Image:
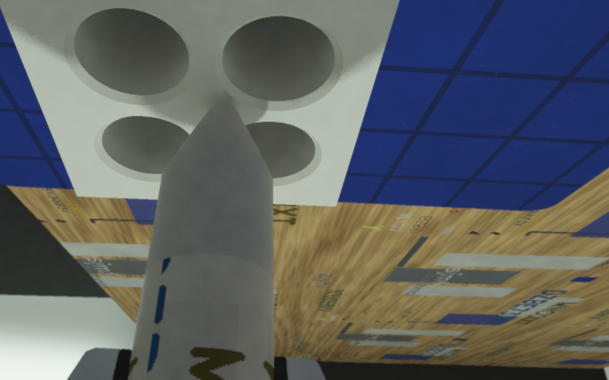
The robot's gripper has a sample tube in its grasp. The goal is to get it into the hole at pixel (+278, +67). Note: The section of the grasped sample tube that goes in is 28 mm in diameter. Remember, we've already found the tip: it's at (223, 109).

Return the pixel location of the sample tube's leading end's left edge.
(211, 108)
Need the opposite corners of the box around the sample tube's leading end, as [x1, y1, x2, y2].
[211, 100, 235, 117]
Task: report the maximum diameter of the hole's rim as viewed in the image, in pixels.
113 px
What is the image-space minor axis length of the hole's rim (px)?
85 px
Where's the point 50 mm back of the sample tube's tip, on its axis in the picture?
(210, 274)
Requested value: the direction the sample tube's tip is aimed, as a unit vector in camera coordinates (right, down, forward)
[0.01, -0.76, 0.65]
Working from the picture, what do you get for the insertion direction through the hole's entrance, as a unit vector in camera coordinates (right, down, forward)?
[0.01, -0.76, 0.65]
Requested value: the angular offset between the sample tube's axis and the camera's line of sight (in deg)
47°
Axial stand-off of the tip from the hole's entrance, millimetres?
2.0 mm
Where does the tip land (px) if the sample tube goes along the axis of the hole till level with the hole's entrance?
(224, 104)
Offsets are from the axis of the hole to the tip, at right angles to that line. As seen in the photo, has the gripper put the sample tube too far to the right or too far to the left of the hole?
It has put it too far to the left.
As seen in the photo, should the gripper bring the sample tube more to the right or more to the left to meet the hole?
It should bring it more to the right.
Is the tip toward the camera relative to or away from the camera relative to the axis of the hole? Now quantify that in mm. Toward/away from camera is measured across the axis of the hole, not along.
away, 15.0 mm
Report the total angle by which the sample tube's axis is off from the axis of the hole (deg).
0°
